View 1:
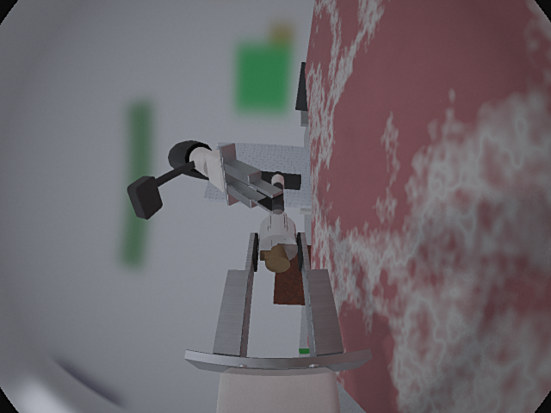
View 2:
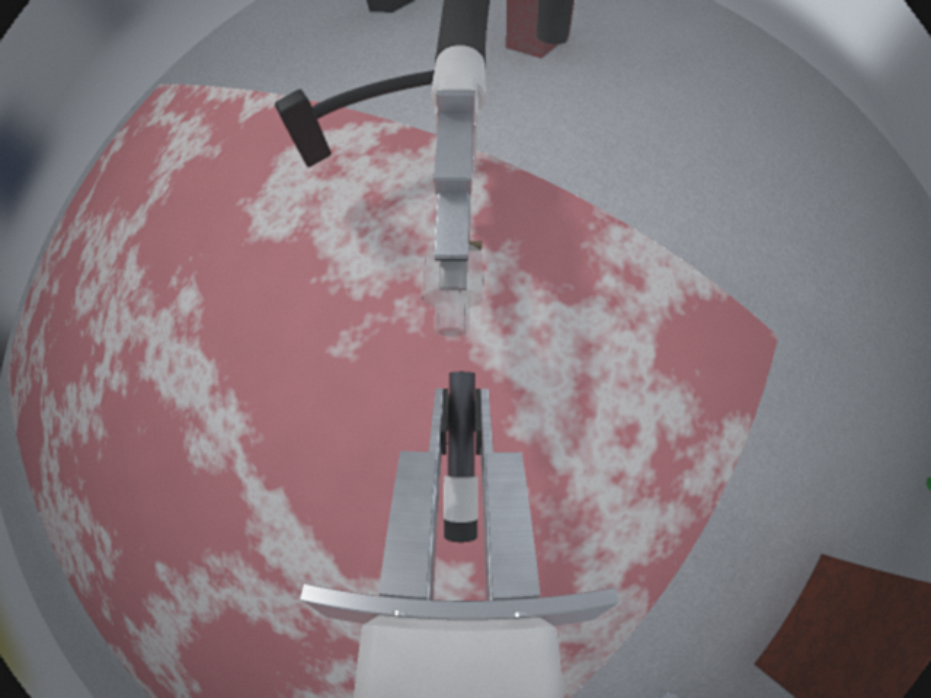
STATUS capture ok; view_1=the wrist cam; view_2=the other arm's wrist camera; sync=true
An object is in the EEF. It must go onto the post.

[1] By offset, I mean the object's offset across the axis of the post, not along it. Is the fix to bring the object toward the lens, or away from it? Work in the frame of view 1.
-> Away from the lens, 5.7 mm.
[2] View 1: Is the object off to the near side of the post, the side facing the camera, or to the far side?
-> near
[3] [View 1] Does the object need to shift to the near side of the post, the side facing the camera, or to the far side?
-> far
